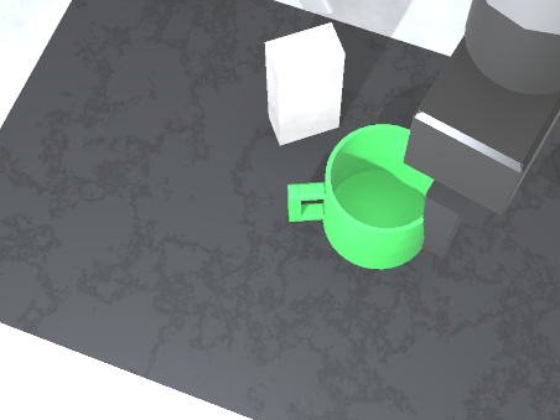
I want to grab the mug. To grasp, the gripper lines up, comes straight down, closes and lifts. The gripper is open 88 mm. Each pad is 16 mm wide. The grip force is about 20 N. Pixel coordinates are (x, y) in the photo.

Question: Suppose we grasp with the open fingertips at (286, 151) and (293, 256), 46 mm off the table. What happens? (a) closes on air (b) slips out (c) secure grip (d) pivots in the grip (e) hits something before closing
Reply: c
